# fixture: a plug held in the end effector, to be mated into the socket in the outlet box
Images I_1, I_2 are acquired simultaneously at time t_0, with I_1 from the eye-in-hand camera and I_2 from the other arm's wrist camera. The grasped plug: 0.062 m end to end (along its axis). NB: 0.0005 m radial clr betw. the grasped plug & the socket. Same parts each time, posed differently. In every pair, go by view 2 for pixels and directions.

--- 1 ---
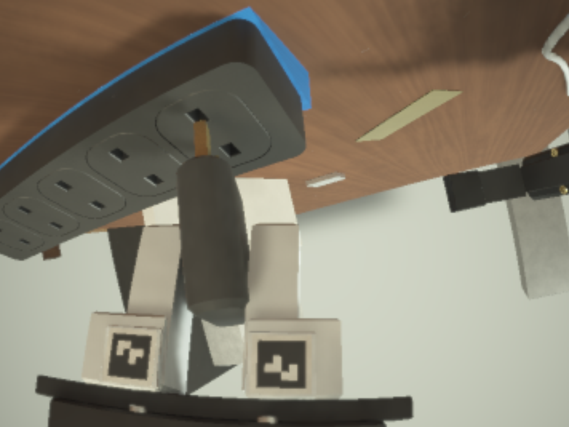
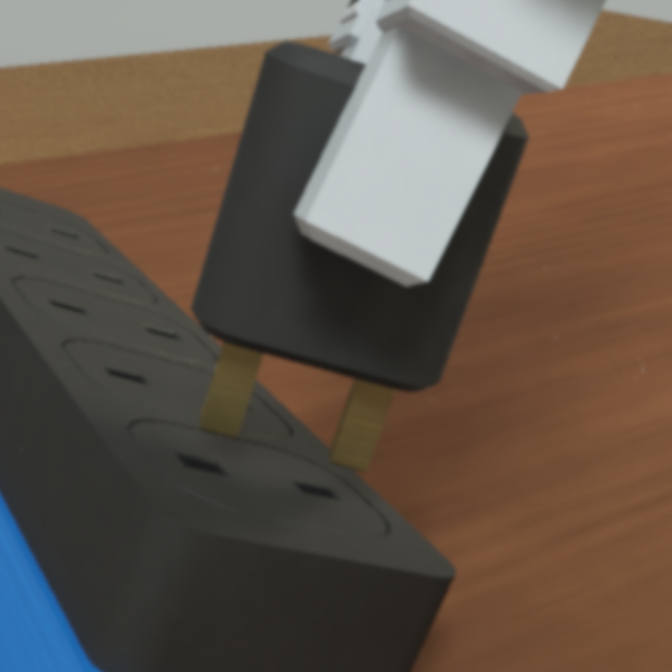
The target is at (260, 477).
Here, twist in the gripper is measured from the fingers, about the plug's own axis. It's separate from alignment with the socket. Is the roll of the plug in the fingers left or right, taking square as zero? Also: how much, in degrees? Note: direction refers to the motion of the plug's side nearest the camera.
left, 1°
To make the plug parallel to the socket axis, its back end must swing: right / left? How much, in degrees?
right, 4°
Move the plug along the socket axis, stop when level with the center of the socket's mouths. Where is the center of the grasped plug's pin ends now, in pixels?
(270, 477)

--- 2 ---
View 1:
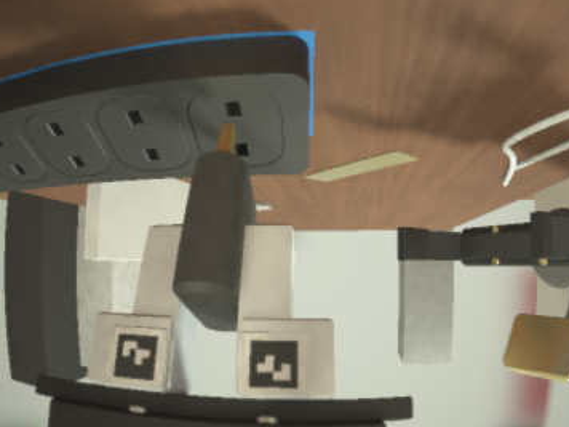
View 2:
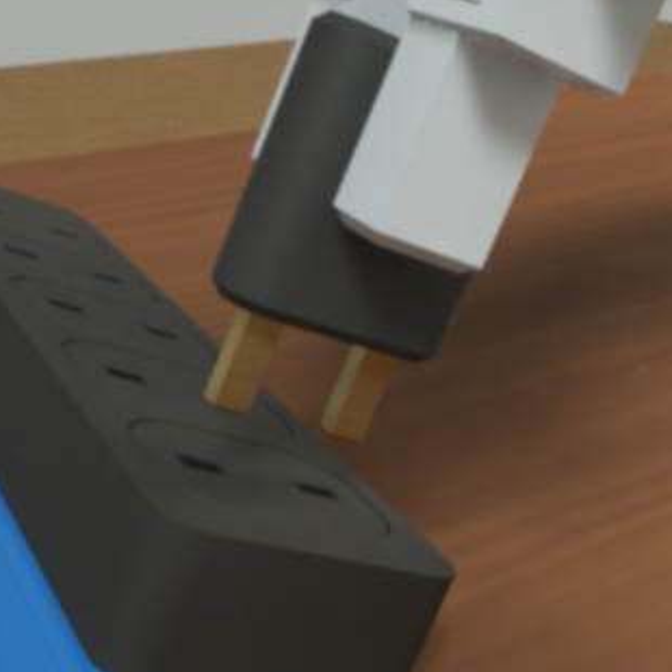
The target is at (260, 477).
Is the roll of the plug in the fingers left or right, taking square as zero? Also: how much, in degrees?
0°
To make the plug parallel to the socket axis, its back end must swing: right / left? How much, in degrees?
0°
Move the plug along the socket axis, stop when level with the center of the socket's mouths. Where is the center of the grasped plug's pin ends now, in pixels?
(260, 477)

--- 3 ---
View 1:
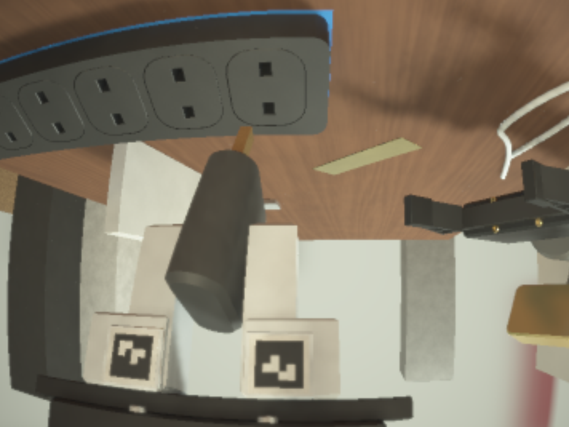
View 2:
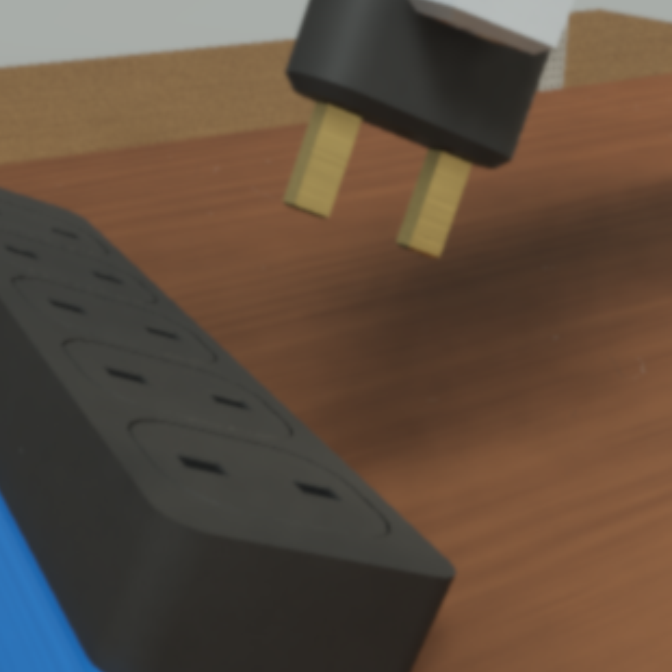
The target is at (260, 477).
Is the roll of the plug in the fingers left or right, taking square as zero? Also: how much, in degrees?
0°
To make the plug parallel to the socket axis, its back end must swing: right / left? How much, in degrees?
right, 4°
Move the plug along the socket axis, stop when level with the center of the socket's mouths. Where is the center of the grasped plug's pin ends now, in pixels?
(262, 472)

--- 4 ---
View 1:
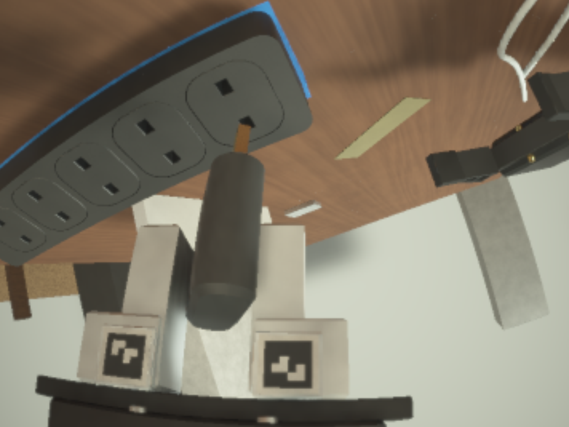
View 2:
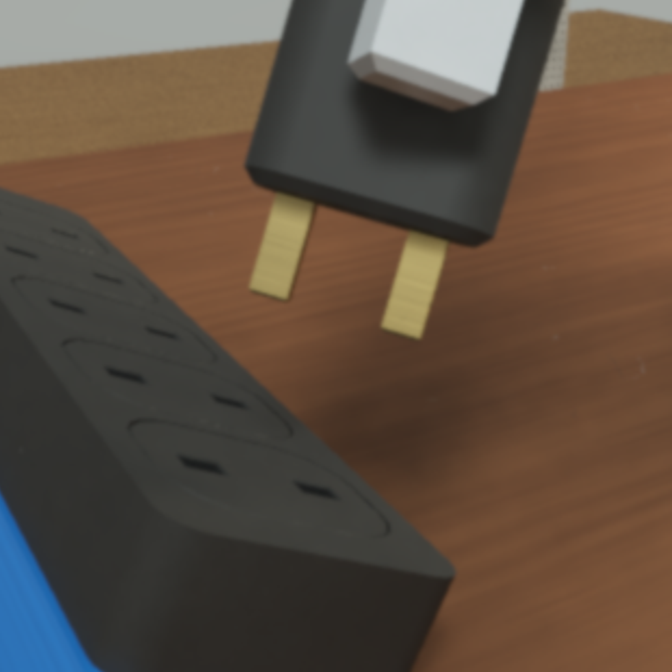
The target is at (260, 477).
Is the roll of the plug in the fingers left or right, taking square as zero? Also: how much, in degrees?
left, 21°
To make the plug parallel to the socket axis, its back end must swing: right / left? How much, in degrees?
right, 6°
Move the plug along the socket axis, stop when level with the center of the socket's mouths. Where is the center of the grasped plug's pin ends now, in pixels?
(267, 476)

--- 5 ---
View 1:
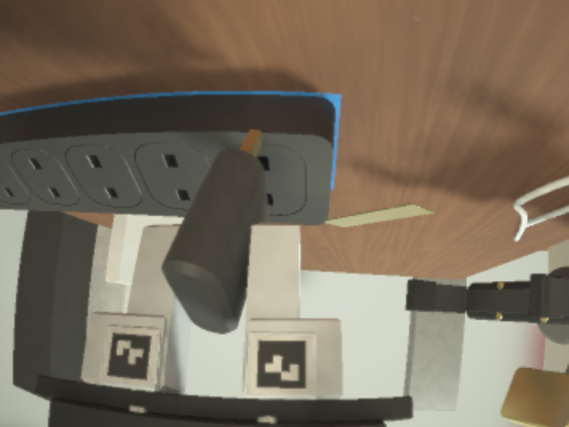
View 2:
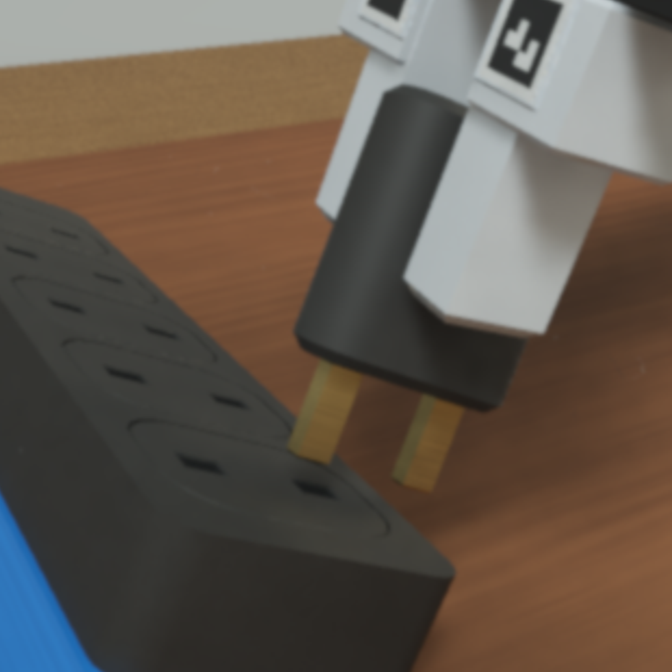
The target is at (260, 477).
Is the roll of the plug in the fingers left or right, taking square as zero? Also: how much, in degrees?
left, 1°
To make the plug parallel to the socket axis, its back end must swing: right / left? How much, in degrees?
right, 2°
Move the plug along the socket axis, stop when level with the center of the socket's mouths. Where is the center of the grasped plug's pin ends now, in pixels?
(349, 497)

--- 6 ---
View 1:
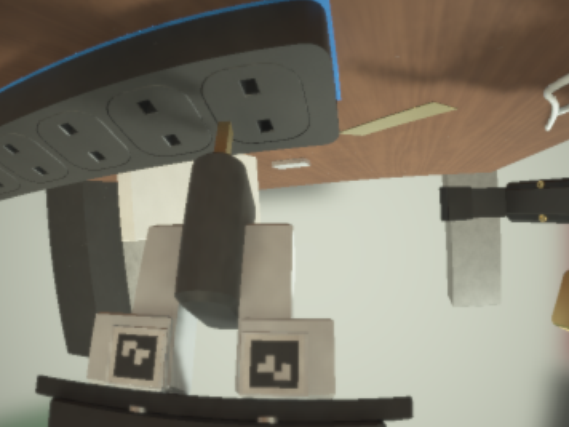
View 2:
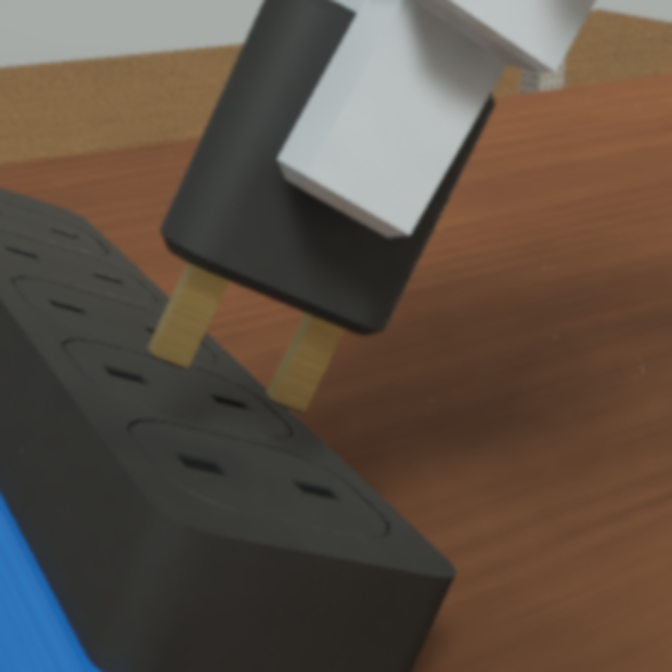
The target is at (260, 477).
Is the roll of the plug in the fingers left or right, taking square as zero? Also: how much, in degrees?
0°
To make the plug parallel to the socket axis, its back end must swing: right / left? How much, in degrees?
left, 3°
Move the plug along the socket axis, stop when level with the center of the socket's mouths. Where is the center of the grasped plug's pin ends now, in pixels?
(202, 442)
